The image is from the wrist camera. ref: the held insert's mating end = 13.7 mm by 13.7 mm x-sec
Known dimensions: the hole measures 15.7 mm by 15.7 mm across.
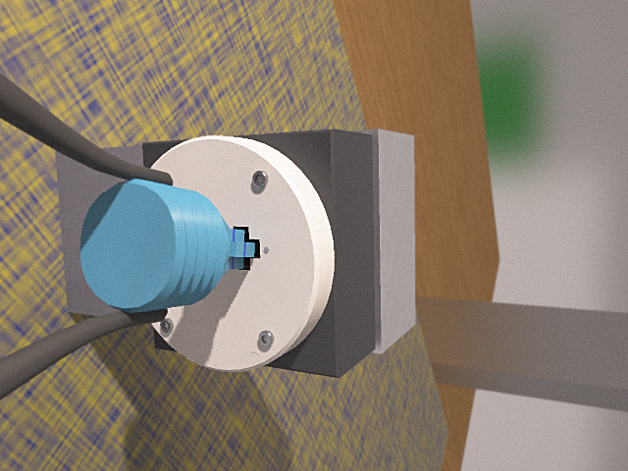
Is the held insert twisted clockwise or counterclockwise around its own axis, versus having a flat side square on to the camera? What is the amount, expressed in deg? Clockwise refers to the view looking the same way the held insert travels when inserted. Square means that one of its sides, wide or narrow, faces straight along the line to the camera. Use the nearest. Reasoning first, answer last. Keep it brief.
Across its leading end, its midline runs from (237, 267) to (238, 231)
Square to the camera, that would run from (237, 267) to (238, 231)
So it's rolled about 0°
Answer: 0 degrees
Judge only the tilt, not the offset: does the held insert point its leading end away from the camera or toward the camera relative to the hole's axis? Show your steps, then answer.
Leading end at (238, 249)
50 mm back along its center line: (149, 246)
If it were straight, that would be at (132, 273)
The difference has a component of 19.9 px toward the camera
At about 2.68 px/mm, that's 19.9 / 2.68 = 7.4 mm
Its rear end leans asin(7.4 / 50) = 9° that way, so its leading end points away from the camera
Answer: away
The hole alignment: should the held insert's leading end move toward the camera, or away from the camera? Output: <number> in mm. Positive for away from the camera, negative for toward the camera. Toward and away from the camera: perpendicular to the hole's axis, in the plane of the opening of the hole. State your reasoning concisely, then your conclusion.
Leading end at (238, 249), hole at (241, 248)
Gap along the axis ≈ 1.4 mm
Pushed straight in, it lands at (240, 248)
Its miss has a component of 1.5 px away from the camera
Scale that way ≈ 2.28 px/mm
Offset = 1.5 / 2.28 = 0.7 mm
Answer: -0.7
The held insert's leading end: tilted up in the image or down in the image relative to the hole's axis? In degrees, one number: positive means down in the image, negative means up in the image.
7
